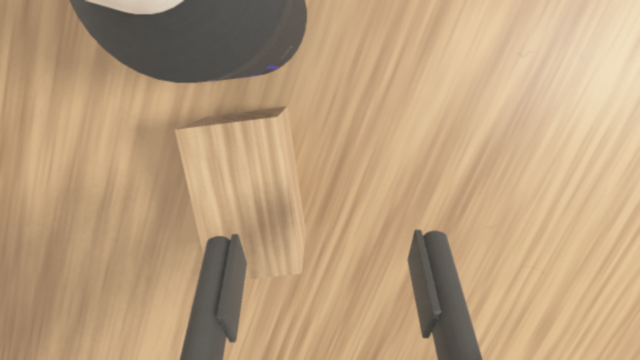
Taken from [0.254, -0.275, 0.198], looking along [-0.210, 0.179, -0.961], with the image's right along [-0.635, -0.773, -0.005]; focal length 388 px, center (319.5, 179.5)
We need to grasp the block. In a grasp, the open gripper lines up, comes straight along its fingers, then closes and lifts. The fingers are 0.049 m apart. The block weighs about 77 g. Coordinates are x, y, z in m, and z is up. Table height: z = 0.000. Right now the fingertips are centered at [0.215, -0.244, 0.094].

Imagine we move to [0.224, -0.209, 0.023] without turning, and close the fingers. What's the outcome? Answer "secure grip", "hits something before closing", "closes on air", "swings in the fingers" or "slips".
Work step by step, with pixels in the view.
Open fingertips: [205, 210] and [307, 208]
Their height above the table: 0.023 m
Way in: clear.
The fingers overlap it by 0.030 m from their tips.
Width at the pads: 0.043 m
Once gripped, the pads press on it head-on.
Weight: about 77 g
Center of mass: [251, 189]
The pads can hold that.
Answer: secure grip
